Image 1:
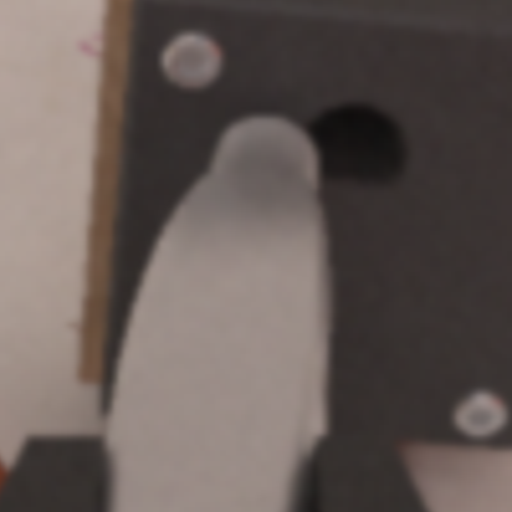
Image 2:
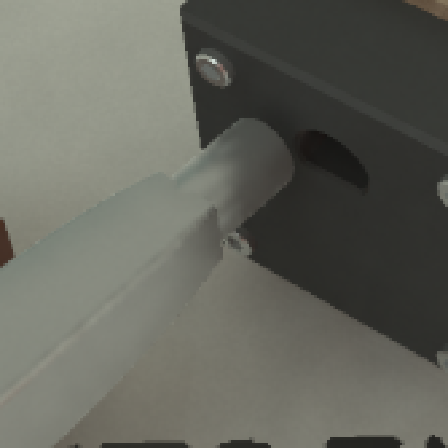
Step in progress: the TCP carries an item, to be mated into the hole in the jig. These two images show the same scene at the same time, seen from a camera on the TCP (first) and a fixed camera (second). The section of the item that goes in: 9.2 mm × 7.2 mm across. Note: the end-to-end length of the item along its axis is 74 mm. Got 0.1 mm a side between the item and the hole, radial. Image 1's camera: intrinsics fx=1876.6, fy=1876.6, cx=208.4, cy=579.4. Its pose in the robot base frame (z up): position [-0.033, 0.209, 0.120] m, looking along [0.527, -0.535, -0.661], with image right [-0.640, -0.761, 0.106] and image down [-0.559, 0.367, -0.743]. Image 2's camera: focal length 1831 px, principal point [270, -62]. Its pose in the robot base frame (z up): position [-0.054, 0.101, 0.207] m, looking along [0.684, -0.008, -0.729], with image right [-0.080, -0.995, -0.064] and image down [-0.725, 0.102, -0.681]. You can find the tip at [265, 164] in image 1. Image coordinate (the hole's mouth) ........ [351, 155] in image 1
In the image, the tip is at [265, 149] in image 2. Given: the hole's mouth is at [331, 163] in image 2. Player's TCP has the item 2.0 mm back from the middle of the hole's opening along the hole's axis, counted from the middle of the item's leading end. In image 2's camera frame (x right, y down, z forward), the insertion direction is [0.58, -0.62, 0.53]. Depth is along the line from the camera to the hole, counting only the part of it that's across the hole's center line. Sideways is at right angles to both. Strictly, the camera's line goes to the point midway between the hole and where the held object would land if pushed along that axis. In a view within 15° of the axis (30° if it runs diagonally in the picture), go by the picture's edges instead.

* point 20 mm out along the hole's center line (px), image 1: [366, 276]
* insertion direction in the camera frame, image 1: [0.00, -0.66, 0.75]
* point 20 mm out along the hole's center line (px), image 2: [227, 291]
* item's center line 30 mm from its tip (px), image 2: [77, 310]
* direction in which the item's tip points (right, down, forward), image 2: [0.66, -0.50, 0.56]
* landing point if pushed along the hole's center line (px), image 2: [275, 137]
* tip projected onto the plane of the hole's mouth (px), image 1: [264, 153]
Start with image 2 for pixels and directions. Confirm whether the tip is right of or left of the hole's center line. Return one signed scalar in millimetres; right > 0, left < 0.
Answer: -7
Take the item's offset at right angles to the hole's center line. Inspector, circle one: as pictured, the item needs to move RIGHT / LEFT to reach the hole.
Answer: Right
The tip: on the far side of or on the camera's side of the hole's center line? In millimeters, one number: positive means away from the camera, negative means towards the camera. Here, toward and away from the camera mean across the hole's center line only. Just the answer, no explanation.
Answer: +4
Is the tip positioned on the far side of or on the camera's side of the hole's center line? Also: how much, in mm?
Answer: far side, 4 mm
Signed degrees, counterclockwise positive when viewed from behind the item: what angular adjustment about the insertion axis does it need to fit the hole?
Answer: -6
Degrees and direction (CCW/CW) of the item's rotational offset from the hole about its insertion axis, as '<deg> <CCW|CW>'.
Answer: 6 CCW
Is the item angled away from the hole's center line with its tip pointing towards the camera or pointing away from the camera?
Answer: away
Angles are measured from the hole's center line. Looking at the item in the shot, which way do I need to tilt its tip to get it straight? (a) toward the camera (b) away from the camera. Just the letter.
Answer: a
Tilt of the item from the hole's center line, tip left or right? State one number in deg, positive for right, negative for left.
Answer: +8
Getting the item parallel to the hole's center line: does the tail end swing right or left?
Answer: right
